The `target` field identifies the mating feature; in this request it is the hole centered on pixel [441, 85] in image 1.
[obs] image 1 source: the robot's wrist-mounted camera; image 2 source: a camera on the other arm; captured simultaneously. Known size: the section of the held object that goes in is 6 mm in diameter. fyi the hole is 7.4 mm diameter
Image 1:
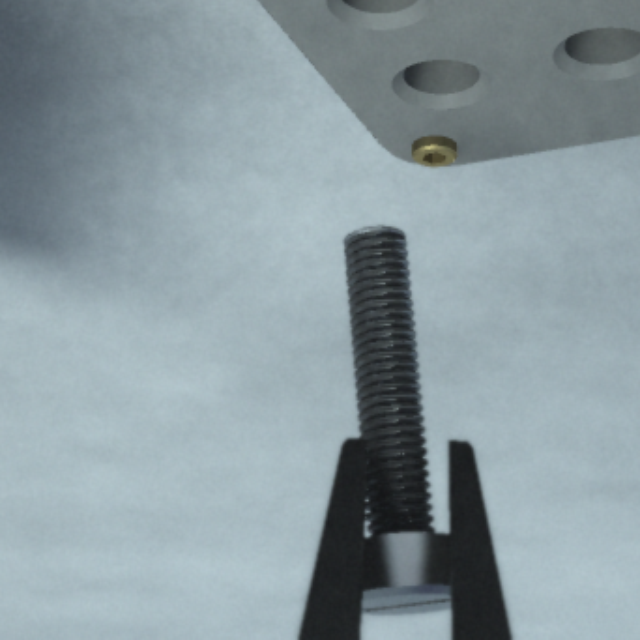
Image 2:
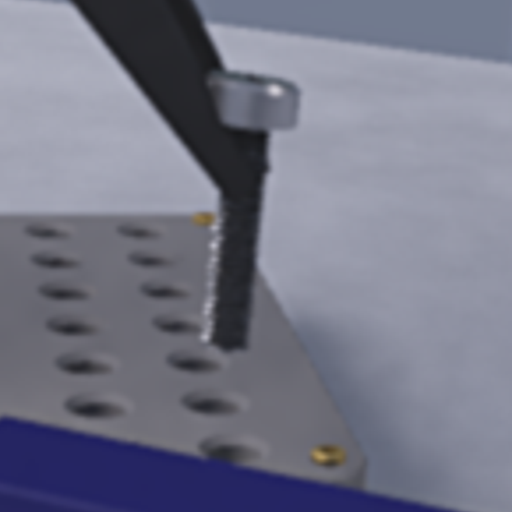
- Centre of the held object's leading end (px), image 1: (374, 237)
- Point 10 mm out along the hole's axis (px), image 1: (442, 178)
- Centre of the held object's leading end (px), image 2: (225, 346)
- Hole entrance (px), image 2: (234, 447)
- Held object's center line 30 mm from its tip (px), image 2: (251, 103)
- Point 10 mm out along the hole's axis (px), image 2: (236, 377)
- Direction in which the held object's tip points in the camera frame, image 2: [-0.15, 0.91, 0.37]
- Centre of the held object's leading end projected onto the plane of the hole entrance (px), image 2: (222, 466)
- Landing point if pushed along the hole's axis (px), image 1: (377, 83)
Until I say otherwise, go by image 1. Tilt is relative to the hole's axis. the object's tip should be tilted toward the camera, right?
no
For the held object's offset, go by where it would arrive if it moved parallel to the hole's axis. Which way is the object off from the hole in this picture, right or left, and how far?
Left, 6 mm
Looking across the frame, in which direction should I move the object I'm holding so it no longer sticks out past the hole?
To the right.
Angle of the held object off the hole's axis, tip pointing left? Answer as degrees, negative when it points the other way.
5
